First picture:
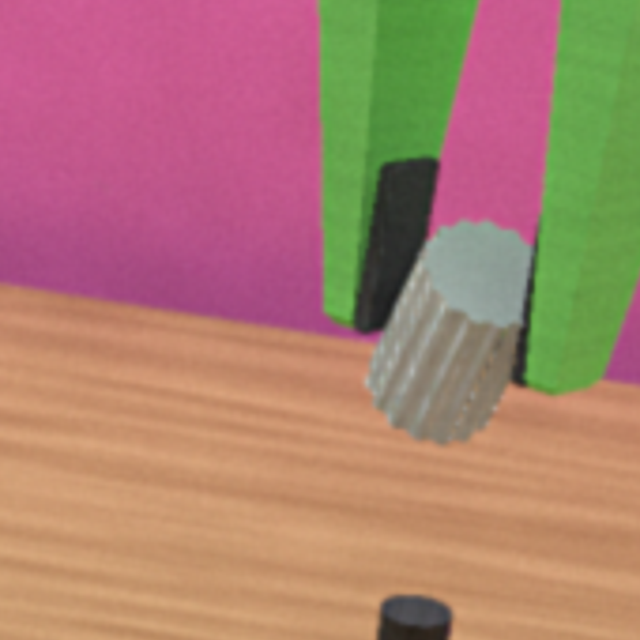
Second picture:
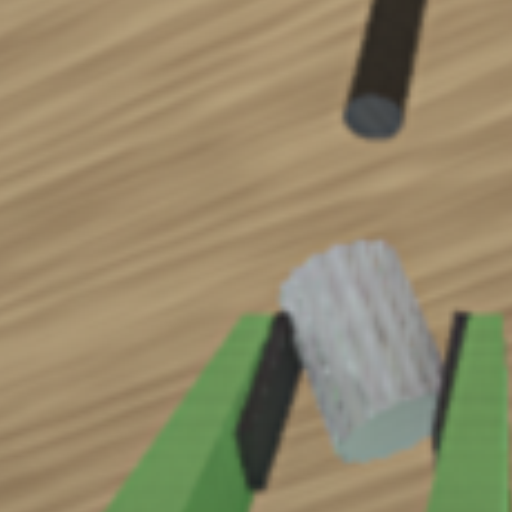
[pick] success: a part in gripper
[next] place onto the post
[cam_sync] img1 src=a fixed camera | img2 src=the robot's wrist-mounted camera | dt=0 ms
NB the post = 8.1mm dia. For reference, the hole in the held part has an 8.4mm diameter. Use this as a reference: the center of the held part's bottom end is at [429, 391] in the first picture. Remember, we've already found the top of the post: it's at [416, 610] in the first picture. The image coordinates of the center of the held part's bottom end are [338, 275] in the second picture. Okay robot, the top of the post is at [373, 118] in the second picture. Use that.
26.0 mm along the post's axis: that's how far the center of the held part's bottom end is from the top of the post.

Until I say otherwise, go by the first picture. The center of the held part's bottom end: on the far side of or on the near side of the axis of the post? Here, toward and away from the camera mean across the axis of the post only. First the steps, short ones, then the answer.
The first picture: leading end at [429, 391], post at [416, 610]
The second picture: leading end at [338, 275], post at [373, 118]
Let g be the gap along the axis, d the offset away from the first picture's camera, and s the offset to the right in the first picture
s ≈ -1.4 mm
In the first picture it looks 23.2 mm out along the axis: 0.91 g + 0.41 d = 23.2
In the second picture it looks 19.1 mm out along the axis: 0.68 g - 0.48 d - 0.55 s = 19.1
Solving: g = 26.1 mm, d = -1.3 mm
Answer: near side

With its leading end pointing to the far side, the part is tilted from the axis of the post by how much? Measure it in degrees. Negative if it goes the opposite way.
+28

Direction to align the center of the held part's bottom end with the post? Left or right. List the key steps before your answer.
Leading end at [429, 391], post at [416, 610]
Gap along the axis ≈ 26.0 mm
Pushed straight on, it lands at [403, 613]
Its miss has a component of 12.9 px left
Scale that way ≈ 9.16 px/mm
Offset = 12.9 / 9.16 = 1.4 mm
Answer: right
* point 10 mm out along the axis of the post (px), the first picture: [426, 525]
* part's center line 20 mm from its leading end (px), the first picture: [487, 275]
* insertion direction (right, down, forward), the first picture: [-0.10, 0.96, 0.27]
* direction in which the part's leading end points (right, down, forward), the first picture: [-0.29, 0.68, 0.68]
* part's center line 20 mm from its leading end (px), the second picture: [398, 424]
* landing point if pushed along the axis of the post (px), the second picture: [371, 128]

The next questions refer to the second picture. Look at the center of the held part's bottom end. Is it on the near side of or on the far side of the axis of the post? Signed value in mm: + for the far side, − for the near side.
+1.9

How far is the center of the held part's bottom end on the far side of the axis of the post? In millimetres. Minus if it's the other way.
+1.9
